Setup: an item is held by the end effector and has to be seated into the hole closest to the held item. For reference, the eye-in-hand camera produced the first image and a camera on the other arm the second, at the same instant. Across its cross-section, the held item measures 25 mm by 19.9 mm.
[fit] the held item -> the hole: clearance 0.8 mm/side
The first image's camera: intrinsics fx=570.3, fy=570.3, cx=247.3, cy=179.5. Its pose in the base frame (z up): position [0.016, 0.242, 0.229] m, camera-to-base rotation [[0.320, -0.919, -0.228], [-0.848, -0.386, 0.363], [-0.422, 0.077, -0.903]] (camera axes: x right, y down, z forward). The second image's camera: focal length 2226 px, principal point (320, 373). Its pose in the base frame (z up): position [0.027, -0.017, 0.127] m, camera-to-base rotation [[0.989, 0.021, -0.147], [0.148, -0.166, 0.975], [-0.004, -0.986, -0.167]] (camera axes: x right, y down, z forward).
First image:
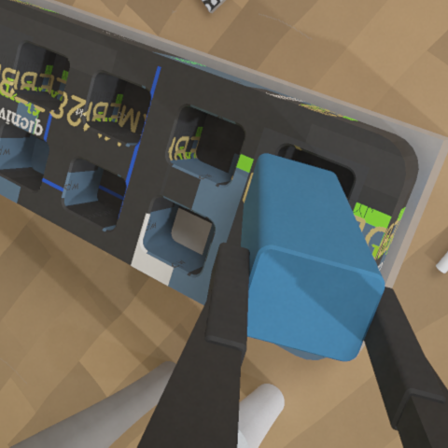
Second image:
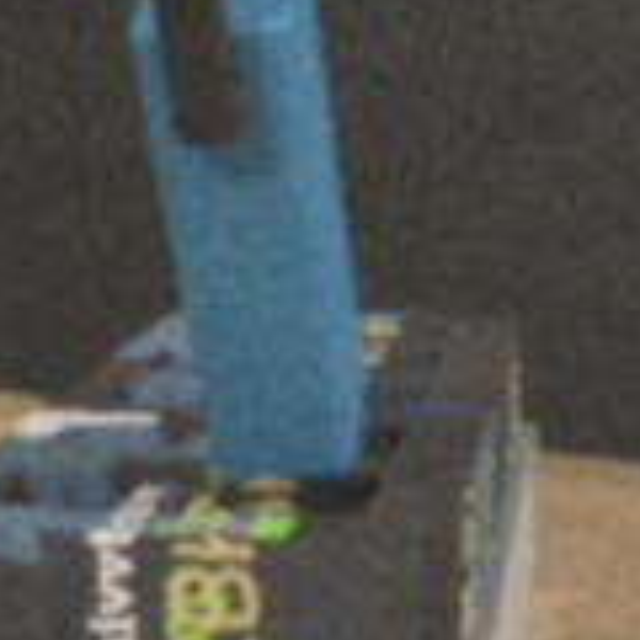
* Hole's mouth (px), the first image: (306, 188)
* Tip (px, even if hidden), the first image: (289, 192)
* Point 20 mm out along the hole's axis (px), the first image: (283, 194)
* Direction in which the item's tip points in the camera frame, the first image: [0.02, -0.29, 0.96]
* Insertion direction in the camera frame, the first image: [0.42, -0.08, 0.90]
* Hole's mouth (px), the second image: (298, 490)
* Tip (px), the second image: (292, 424)
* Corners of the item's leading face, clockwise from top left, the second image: (237, 378), (362, 372), (350, 472), (217, 478)
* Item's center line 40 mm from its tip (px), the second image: (252, 185)
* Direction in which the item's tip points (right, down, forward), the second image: [0.13, 0.81, 0.58]
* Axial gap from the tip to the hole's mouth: 9.3 mm
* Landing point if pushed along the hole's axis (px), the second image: (292, 487)
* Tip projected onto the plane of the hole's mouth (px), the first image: (300, 189)

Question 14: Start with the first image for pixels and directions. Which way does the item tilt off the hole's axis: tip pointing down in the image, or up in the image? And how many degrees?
Up, 18 degrees

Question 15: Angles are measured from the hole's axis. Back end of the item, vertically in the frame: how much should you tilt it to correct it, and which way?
18°, up

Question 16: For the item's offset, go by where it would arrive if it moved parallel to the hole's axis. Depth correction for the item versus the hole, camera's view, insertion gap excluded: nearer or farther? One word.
nearer

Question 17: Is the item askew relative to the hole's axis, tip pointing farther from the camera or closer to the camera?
Farther

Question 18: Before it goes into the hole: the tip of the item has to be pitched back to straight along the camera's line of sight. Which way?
Toward the lens

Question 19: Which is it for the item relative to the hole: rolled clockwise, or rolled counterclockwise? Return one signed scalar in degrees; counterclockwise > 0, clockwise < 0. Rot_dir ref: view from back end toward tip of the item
+1

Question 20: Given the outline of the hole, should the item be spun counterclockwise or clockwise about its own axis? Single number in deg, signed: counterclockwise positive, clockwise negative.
-1
